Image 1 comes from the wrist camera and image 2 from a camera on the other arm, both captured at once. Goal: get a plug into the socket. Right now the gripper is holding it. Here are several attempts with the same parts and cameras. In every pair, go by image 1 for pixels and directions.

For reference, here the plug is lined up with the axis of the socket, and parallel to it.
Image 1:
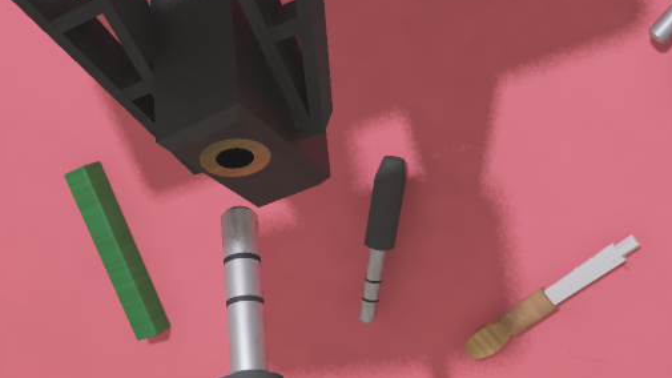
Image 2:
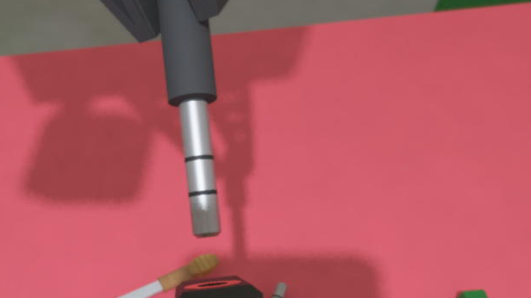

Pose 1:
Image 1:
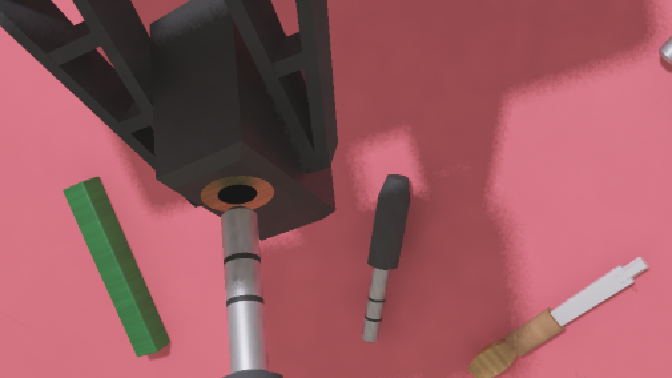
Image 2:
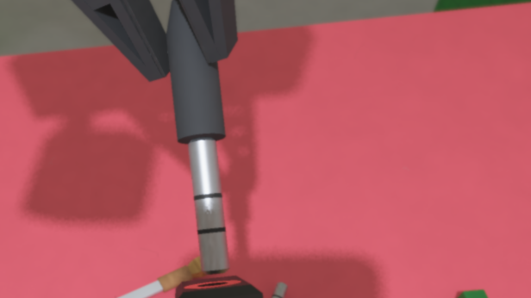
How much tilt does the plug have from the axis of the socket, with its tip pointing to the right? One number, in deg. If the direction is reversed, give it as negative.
0

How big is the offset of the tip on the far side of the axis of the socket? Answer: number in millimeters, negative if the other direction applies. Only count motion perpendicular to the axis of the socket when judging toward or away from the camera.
2

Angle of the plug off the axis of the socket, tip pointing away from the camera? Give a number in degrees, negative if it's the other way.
0
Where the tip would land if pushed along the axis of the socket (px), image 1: [237, 200]

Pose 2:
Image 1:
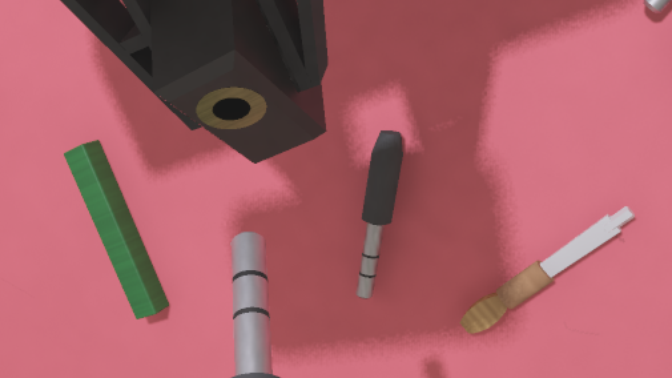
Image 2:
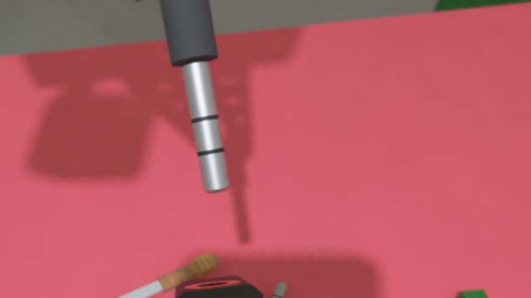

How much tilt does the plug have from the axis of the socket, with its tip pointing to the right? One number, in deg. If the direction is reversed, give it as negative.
2

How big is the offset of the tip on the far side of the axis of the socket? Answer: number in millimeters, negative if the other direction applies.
10

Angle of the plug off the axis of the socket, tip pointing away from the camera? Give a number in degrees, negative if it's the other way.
11
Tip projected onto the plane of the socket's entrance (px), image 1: [241, 138]

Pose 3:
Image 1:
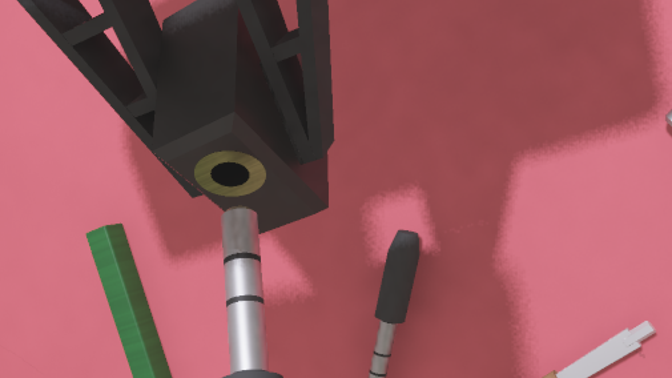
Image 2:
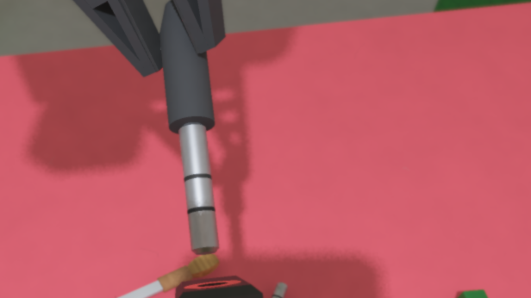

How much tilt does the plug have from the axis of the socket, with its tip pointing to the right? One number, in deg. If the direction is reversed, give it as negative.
-5

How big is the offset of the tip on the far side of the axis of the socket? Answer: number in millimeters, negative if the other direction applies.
1

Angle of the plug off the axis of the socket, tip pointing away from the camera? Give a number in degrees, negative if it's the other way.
-8
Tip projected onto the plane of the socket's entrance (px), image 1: [239, 179]
